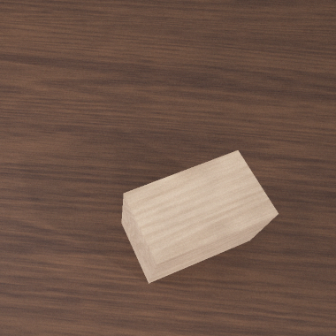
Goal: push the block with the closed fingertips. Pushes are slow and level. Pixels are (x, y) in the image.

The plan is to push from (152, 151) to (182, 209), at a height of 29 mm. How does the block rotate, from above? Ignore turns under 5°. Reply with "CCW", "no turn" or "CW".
no turn
